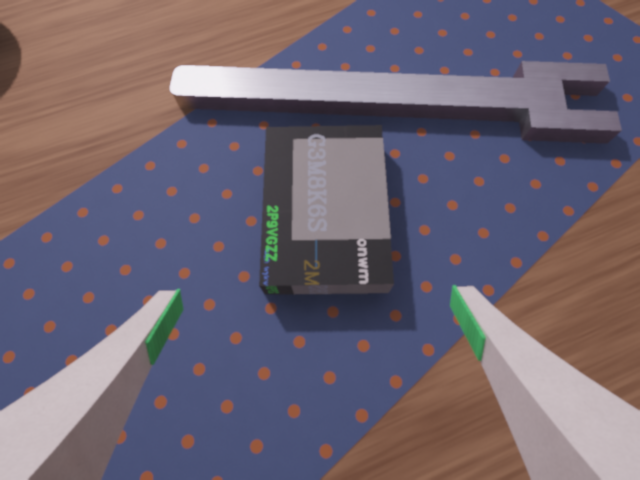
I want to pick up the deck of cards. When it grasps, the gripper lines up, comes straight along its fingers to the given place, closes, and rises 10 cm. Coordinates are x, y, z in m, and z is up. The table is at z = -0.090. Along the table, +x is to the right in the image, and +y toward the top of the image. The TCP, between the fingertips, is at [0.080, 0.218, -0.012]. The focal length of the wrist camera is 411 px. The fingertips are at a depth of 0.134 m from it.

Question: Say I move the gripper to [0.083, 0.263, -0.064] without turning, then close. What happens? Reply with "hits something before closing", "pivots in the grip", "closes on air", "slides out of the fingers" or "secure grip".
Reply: closes on air

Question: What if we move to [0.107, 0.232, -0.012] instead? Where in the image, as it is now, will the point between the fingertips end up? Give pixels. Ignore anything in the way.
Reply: [398, 256]

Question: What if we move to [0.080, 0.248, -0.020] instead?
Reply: [316, 220]

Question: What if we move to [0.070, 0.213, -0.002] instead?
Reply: [285, 304]

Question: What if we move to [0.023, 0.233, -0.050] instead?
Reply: [184, 283]

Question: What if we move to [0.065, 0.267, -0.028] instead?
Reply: [281, 185]

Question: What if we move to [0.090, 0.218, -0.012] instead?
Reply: [347, 297]

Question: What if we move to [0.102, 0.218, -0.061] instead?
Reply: [370, 321]

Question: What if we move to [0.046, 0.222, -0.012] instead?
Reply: [216, 286]
